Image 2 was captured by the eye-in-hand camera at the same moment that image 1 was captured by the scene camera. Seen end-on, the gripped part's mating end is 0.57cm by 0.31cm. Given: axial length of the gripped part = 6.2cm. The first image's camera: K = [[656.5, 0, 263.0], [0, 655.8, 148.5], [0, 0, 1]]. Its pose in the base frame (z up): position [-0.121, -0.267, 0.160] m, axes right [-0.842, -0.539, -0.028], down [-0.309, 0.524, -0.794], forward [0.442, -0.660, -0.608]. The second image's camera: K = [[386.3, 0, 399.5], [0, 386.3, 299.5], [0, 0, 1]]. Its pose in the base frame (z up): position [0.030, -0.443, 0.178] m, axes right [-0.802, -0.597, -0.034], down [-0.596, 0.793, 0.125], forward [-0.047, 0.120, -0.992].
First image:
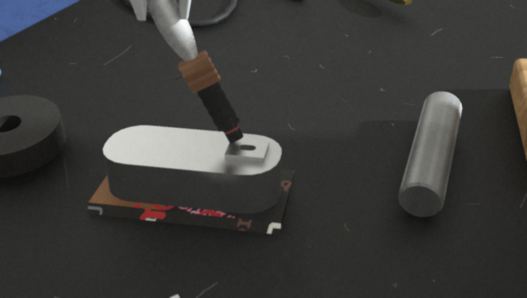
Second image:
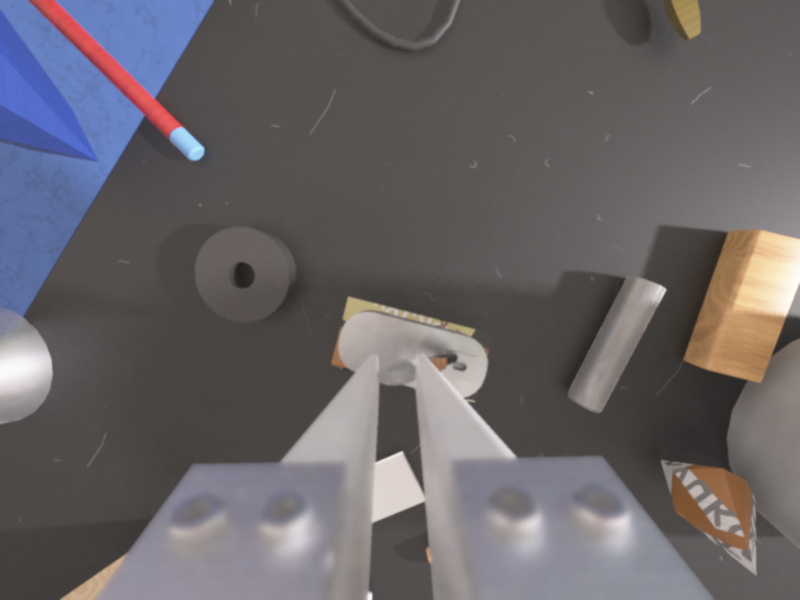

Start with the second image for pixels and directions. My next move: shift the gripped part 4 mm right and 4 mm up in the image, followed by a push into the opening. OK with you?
No. That move goes the wrong way. Swing the gripped part's tail end 24° right and 4° down in the image, pivoting on its leading end. Twist it 15° clockwise, as seen from its tail end. Shift the gripped part 4 mm right and 4 mm down in the image. Then push it straight in.
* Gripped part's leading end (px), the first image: (236, 139)
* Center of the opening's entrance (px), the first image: (247, 147)
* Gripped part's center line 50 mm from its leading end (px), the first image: (167, 15)
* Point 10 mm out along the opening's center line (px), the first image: (246, 122)
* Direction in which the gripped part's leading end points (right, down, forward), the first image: [0.42, 0.79, 0.44]
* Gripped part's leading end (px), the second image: (451, 357)
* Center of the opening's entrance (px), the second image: (459, 366)
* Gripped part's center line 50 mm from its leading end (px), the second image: (401, 371)
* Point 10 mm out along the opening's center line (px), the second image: (463, 371)
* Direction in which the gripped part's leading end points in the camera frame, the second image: [0.42, 0.05, 0.91]
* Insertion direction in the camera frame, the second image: [0.01, -0.03, 1.00]
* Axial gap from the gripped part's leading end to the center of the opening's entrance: 1 mm
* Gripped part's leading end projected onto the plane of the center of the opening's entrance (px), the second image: (451, 356)
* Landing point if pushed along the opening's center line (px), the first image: (236, 142)
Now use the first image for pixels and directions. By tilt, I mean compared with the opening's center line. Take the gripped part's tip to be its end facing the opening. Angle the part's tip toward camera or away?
away
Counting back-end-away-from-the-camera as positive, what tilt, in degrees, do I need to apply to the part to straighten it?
-4 degrees
